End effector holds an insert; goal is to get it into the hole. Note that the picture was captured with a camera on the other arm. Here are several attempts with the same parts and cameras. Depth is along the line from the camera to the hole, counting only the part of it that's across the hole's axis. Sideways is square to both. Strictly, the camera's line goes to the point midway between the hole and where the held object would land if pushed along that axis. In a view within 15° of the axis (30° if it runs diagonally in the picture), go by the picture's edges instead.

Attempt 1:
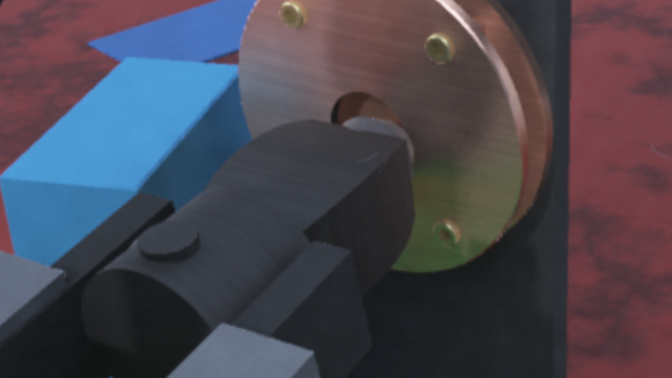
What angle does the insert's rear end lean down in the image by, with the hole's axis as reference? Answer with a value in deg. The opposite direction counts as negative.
3.6
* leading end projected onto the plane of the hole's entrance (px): (392, 142)
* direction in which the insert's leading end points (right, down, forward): [0.45, -0.48, 0.75]

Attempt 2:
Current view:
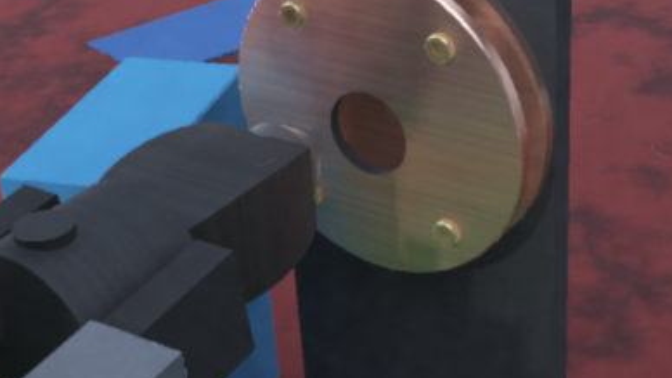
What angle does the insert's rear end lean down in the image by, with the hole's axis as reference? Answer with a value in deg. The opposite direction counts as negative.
0.0
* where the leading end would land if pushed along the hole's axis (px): (337, 126)
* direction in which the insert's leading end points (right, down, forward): [0.47, -0.42, 0.77]

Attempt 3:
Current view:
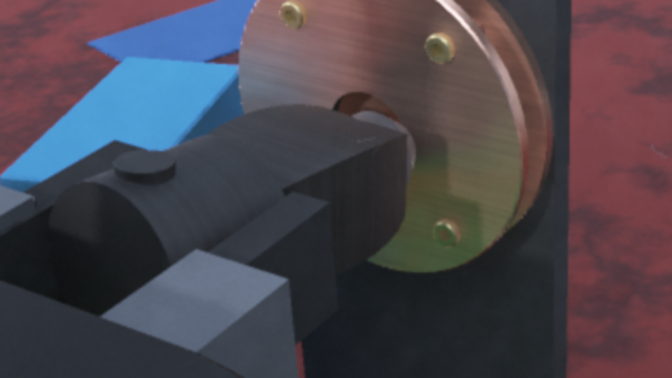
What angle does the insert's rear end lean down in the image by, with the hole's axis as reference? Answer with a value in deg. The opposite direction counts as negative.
-8.6
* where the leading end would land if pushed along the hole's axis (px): (398, 144)
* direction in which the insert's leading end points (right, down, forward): [0.55, -0.29, 0.78]

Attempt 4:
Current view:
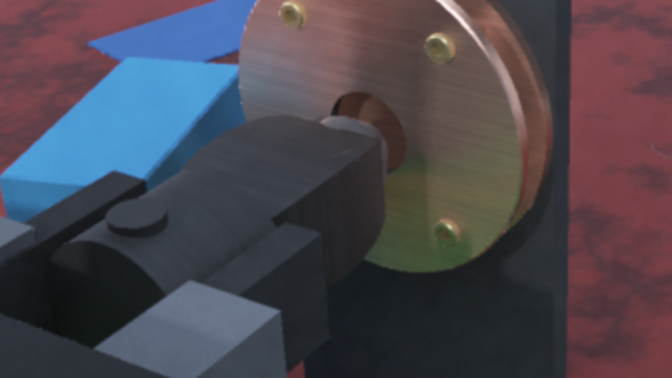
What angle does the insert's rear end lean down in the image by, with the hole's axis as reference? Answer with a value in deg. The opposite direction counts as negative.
0.0
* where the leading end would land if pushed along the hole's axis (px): (368, 143)
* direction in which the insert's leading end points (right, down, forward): [0.47, -0.42, 0.77]

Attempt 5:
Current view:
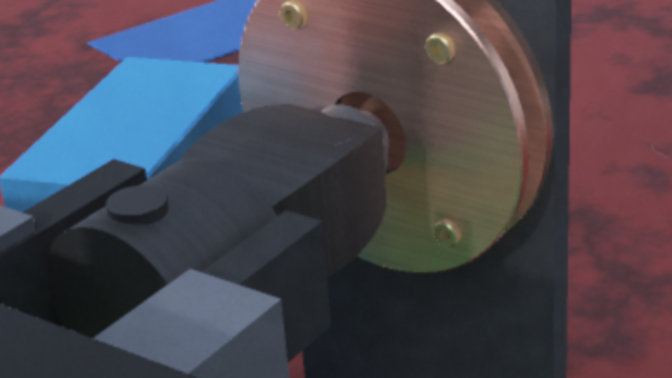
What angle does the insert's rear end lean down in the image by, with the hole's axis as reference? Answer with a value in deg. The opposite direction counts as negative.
0.0
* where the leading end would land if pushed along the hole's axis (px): (367, 133)
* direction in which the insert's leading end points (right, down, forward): [0.47, -0.42, 0.77]

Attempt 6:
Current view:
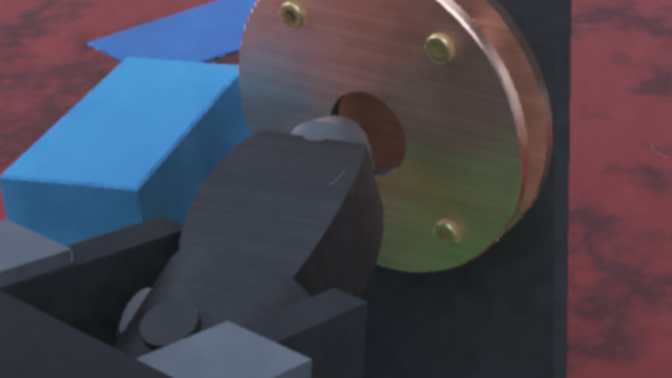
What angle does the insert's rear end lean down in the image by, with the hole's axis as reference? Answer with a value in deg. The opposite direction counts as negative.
19.1
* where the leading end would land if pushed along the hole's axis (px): (359, 124)
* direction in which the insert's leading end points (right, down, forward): [0.29, -0.68, 0.67]

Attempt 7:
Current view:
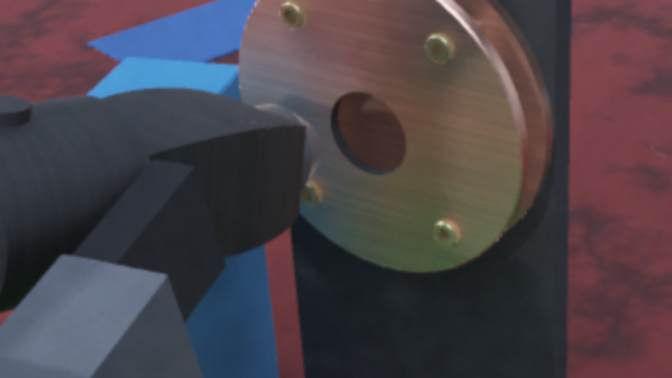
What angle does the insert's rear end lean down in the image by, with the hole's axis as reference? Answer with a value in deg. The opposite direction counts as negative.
-16.5
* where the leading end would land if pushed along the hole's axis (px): (364, 104)
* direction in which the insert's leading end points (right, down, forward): [0.60, -0.16, 0.78]

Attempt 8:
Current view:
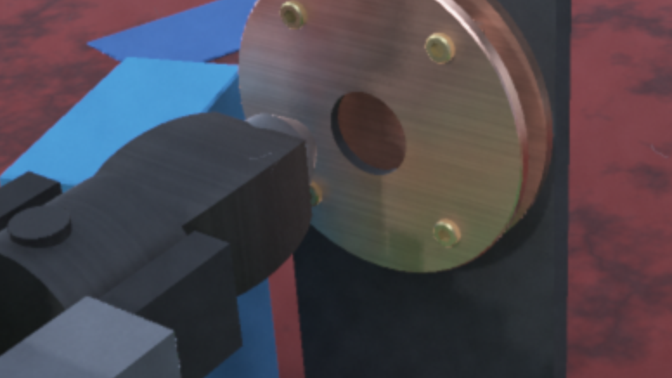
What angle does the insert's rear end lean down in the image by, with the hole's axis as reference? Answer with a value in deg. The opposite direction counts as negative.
0.6
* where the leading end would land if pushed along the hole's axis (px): (326, 121)
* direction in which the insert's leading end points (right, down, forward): [0.49, -0.44, 0.75]
